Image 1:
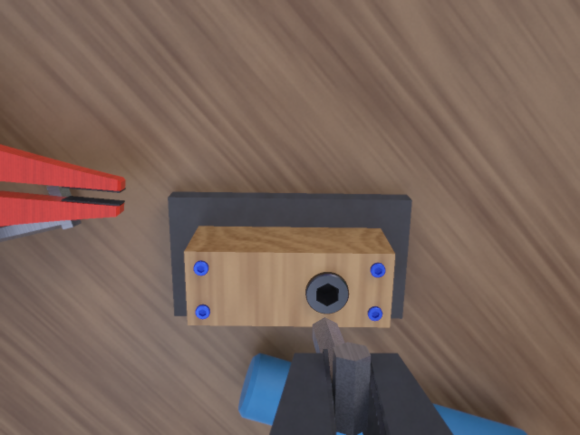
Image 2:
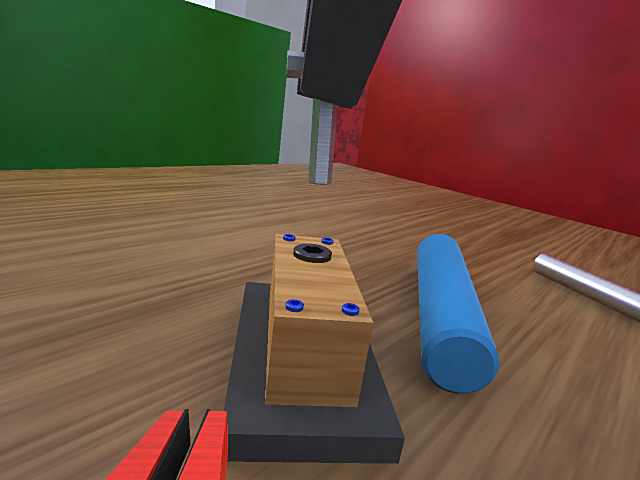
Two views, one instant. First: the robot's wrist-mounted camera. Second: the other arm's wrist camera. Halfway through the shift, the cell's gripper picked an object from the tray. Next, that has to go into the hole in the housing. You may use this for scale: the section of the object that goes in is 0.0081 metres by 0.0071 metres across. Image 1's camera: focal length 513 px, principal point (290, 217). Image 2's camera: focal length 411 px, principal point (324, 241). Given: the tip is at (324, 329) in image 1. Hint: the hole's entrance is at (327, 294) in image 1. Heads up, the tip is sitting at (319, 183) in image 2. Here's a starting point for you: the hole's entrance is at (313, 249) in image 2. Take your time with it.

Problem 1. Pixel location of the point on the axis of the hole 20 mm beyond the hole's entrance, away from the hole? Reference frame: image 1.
(332, 323)

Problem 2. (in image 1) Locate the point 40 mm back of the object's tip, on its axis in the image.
(352, 414)

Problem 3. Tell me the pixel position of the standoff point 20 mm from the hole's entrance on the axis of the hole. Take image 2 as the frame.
(319, 197)

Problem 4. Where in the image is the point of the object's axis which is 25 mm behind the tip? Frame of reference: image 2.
(324, 108)

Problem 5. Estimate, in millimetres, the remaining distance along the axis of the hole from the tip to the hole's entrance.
25.5 mm

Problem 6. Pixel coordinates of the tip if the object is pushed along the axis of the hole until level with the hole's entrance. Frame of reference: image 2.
(311, 252)

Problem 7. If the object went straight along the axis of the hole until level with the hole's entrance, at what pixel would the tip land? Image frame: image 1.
(319, 292)

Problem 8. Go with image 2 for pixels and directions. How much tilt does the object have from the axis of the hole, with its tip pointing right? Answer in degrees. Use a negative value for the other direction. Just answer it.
3

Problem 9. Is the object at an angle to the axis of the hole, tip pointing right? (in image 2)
Yes

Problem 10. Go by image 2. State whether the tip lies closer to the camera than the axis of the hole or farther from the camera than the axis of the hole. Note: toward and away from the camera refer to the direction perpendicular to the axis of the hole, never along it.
Closer

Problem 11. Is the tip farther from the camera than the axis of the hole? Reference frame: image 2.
No

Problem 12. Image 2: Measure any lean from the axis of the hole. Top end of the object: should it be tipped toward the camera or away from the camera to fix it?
toward
